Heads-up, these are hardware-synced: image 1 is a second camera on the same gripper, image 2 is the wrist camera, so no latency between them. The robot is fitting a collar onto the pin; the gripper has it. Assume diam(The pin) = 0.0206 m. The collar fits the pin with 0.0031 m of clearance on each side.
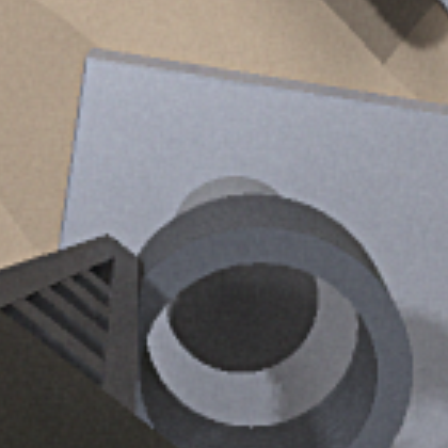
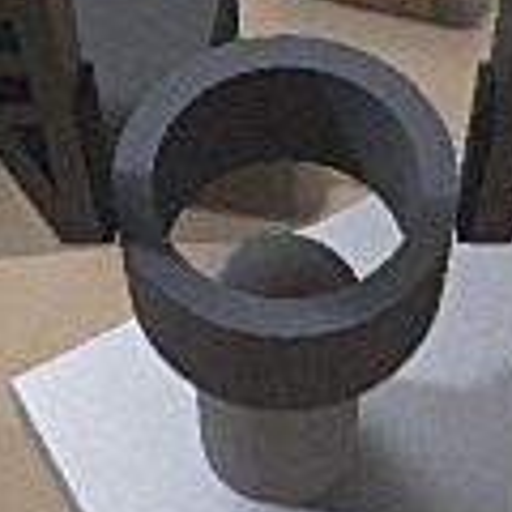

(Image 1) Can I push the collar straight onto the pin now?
Yes. It's lined up and straight, so slide it straight on.

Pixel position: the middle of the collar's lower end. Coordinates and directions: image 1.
(251, 327)

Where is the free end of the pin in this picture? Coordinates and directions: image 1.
(241, 300)

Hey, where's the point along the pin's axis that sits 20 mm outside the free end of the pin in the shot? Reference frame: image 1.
(247, 346)

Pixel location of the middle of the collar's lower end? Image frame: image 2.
(285, 266)

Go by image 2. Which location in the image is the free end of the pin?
(277, 311)

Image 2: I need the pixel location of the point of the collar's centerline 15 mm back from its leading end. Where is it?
(286, 198)

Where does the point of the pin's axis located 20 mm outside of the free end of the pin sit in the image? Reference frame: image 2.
(276, 226)

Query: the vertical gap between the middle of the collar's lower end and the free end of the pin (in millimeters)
10.7 mm

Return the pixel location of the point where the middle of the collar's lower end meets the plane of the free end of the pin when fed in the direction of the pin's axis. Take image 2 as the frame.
(285, 309)

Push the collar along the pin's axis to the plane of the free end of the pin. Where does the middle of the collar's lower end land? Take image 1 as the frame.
(248, 304)
